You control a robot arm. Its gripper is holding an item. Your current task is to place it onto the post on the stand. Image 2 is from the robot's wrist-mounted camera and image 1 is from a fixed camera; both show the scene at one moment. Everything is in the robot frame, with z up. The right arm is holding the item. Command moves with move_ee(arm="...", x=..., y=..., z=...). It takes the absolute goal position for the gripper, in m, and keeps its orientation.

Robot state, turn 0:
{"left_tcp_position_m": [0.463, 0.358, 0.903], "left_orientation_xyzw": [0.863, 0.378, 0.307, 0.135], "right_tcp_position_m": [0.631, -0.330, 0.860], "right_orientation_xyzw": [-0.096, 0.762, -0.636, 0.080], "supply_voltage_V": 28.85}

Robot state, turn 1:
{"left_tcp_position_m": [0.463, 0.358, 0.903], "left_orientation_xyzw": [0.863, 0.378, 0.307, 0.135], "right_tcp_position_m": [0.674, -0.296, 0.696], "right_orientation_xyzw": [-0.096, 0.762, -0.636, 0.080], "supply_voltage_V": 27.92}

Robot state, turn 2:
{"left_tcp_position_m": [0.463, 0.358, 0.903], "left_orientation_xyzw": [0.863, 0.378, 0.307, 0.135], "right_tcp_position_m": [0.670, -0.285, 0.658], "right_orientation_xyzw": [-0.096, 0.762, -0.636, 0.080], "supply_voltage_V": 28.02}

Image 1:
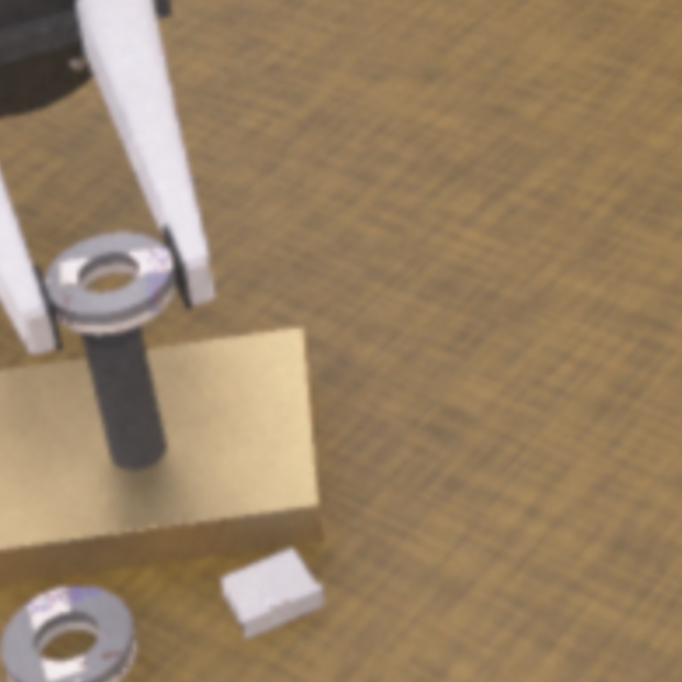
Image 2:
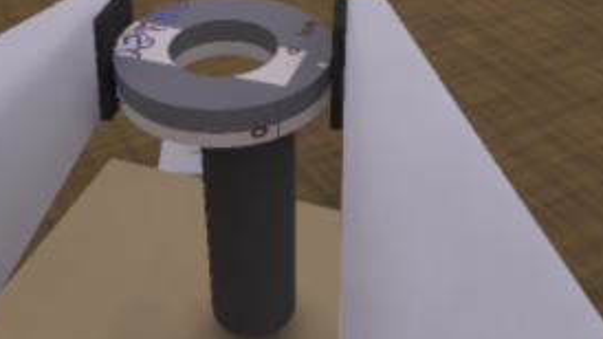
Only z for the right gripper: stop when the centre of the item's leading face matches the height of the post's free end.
move_ee(arm="right", x=0.670, y=-0.285, z=0.648)
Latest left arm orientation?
[0.863, 0.378, 0.307, 0.135]
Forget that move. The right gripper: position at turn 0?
[0.631, -0.330, 0.860]
